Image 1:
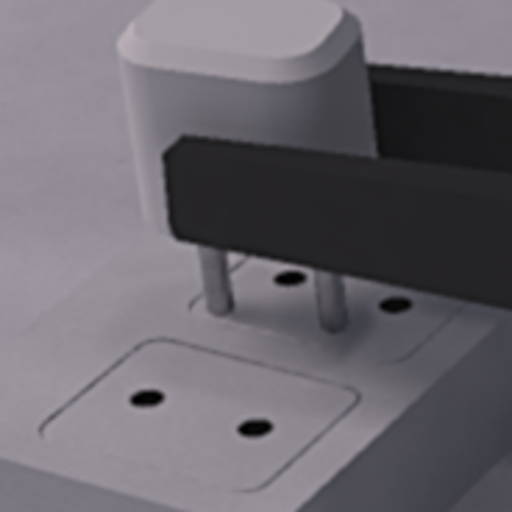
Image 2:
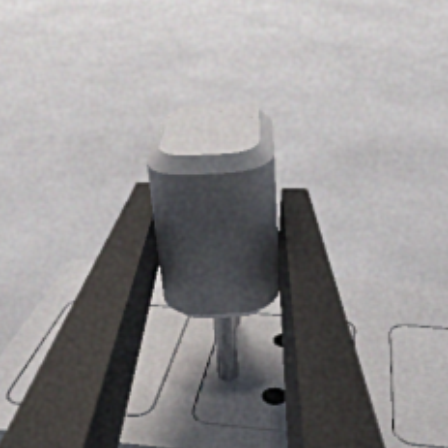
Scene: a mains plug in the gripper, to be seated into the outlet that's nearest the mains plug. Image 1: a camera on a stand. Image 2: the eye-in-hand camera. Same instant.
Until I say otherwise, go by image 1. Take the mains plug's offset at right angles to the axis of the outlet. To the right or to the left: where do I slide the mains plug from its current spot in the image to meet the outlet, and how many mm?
To the right, 10.2 mm
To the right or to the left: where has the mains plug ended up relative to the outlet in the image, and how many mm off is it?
To the left, 10.2 mm
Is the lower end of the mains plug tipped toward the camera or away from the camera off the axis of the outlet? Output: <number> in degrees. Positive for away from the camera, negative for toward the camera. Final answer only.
2.0
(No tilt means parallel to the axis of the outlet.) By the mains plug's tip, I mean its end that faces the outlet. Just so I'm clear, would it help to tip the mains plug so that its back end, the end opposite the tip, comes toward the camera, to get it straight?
No
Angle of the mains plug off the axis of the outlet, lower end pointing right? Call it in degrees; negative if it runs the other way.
1.7
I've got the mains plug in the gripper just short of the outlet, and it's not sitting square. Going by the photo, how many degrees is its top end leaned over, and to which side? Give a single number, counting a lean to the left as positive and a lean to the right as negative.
1.7°
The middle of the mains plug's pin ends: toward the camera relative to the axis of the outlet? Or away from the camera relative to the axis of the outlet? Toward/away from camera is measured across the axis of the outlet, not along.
toward
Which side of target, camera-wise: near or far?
Near.
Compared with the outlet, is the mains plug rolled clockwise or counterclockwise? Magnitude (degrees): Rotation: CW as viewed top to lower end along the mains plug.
counterclockwise, 8.2 degrees
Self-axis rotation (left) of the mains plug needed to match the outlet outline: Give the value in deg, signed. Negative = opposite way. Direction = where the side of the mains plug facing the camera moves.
8.2
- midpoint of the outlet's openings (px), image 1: (342, 291)
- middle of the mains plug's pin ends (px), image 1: (277, 318)
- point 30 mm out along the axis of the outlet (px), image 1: (327, 118)
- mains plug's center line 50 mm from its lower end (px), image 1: (238, 27)
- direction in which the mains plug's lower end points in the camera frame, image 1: [0.05, 0.82, 0.57]
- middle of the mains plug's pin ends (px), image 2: (230, 348)
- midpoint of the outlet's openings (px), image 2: (280, 366)
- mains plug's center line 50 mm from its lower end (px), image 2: (212, 132)
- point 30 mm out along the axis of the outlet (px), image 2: (281, 242)
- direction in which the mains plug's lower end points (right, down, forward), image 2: [0.06, 0.90, 0.44]
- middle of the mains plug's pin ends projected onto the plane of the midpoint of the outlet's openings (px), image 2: (230, 349)
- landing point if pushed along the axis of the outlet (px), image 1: (278, 320)
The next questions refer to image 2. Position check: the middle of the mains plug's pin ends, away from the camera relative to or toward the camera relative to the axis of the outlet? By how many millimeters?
away, 6.0 mm
